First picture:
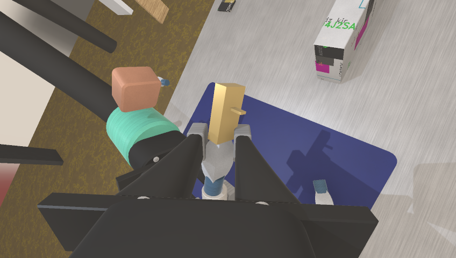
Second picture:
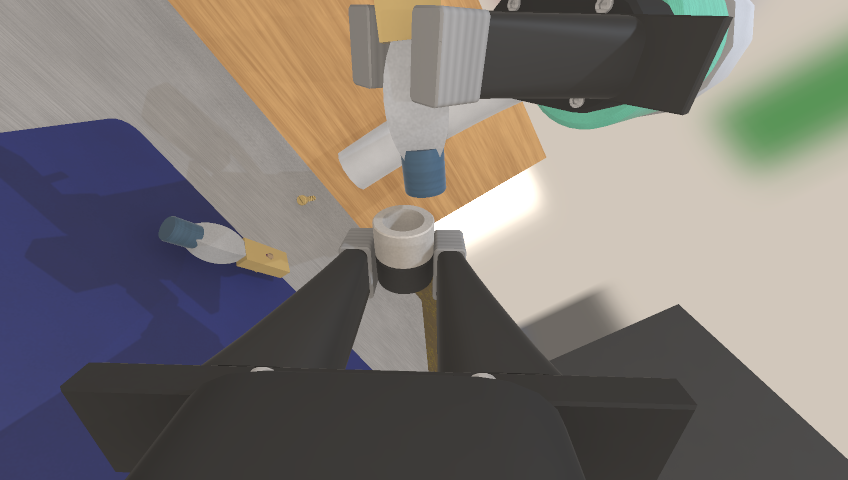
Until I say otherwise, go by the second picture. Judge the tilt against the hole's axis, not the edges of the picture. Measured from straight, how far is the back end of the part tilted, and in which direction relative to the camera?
7°, away from the camera
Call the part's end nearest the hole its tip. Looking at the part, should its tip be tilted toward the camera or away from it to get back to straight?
away
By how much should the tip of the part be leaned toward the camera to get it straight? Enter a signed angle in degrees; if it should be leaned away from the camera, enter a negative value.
-7°
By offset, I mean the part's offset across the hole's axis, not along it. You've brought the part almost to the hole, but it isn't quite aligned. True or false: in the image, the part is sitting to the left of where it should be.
False
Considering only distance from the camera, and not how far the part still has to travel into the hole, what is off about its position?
It is too far from the camera
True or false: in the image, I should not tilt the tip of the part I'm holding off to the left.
False
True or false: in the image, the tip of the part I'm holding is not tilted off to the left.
True
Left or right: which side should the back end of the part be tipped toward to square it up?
Right
